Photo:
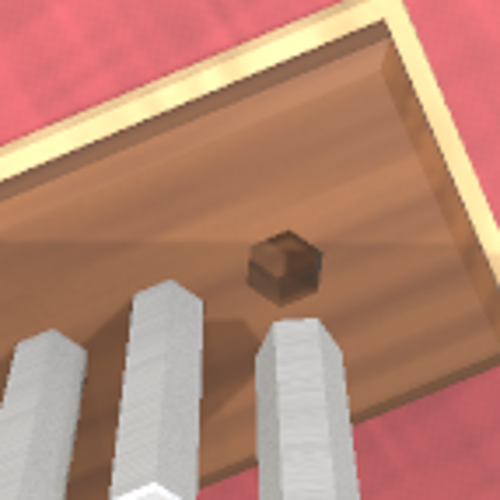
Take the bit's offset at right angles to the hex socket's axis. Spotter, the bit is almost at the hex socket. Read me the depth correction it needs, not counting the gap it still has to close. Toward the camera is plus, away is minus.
+2.1 mm

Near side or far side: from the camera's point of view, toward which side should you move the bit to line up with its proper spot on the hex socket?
Near side

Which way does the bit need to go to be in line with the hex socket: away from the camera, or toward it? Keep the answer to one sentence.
It needs to go toward the camera.

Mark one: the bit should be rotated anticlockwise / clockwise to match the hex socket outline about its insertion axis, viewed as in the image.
anticlockwise

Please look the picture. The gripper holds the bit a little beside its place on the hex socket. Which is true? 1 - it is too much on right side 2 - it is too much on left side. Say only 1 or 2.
1
